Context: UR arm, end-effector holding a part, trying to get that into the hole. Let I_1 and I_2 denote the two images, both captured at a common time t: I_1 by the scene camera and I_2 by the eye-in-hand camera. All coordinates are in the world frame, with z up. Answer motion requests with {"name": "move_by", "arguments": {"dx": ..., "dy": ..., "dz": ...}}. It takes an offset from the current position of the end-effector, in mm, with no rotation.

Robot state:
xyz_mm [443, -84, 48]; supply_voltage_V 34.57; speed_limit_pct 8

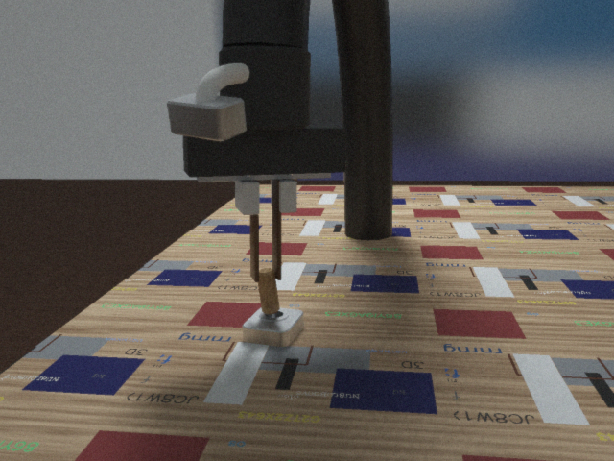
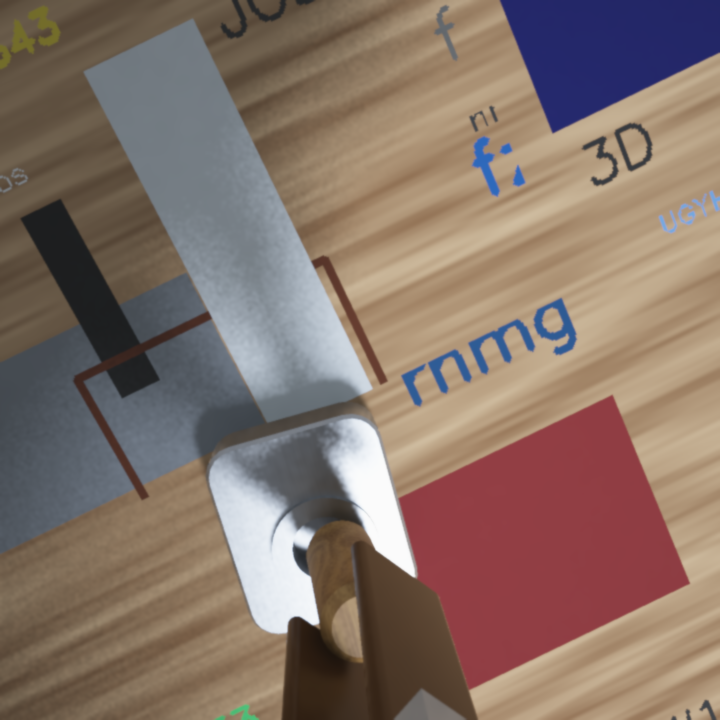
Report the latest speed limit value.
8%
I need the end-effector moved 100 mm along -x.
{"name": "move_by", "arguments": {"dx": -100, "dy": 0, "dz": 0}}
